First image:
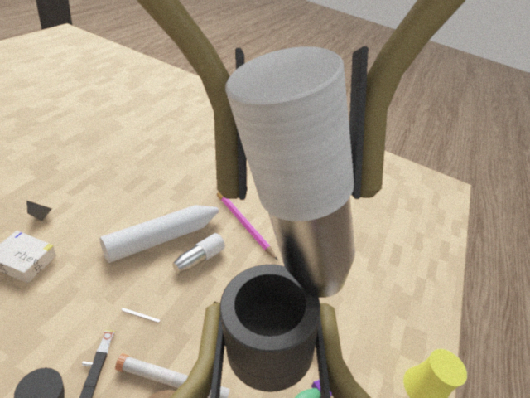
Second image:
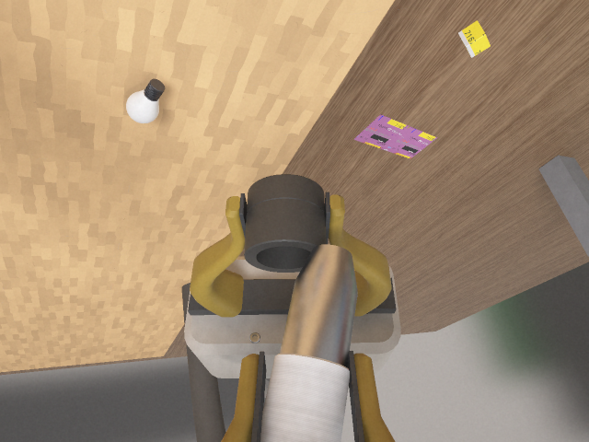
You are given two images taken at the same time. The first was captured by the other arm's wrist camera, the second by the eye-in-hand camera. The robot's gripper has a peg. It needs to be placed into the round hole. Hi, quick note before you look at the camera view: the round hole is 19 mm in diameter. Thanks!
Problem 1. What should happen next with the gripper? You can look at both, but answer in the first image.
Swing the peg's tail end 12° right, pivoting on its leading end. Shift the peg 13.8 mm left and 8.6 mm toward the camera. Then slide it straight in.
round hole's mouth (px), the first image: (270, 302)
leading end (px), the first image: (323, 278)
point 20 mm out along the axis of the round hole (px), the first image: (269, 253)
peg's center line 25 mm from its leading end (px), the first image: (310, 214)
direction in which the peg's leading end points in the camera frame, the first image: [0.22, 0.73, 0.65]
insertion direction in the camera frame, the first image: [0.01, 0.75, 0.67]
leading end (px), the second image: (332, 253)
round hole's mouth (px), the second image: (285, 258)
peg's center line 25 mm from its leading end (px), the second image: (317, 333)
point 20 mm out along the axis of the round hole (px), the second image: (285, 319)
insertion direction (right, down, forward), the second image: [0.00, -0.88, 0.47]
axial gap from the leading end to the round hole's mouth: 1.4 mm
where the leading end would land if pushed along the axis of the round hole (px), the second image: (332, 249)
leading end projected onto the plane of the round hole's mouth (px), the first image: (322, 281)
